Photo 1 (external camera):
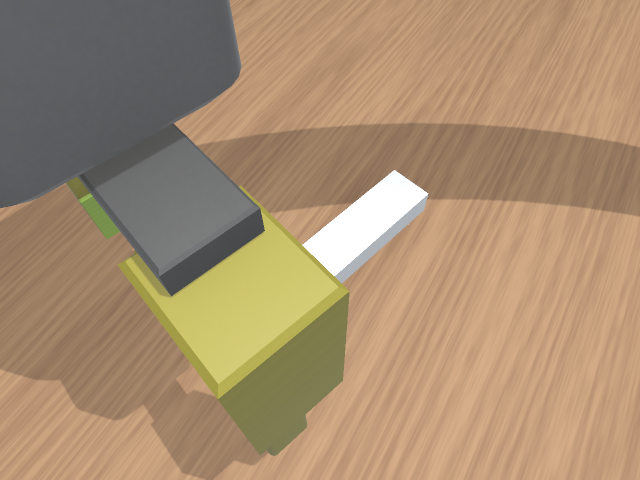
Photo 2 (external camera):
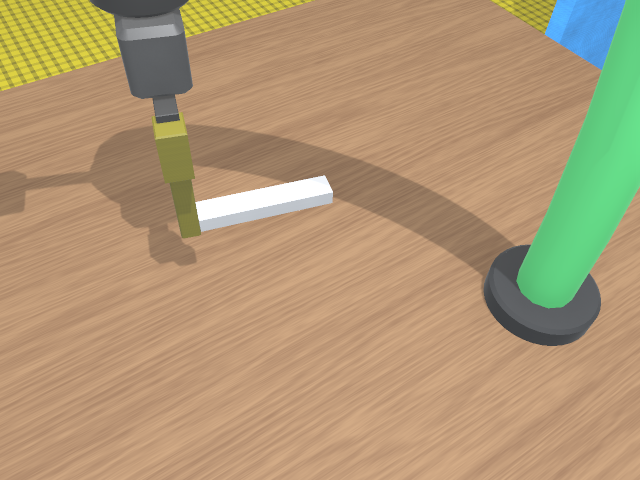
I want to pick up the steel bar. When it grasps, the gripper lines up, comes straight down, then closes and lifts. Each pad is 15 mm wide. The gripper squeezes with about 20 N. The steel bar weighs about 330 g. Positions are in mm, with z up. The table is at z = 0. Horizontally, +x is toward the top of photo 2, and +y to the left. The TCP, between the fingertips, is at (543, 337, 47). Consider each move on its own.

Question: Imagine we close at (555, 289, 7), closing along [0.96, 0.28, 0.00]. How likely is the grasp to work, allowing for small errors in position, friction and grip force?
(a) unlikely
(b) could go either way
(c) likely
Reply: c

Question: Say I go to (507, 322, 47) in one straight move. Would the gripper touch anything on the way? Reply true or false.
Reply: false

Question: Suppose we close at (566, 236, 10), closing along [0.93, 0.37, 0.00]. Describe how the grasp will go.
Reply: It's held firmly, and lifts cleanly.

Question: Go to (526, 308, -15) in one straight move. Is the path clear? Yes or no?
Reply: No

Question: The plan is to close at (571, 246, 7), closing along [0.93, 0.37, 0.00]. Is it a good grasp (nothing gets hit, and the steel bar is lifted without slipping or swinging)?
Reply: Yes.

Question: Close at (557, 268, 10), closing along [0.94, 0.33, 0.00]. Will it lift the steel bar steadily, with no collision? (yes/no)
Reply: yes
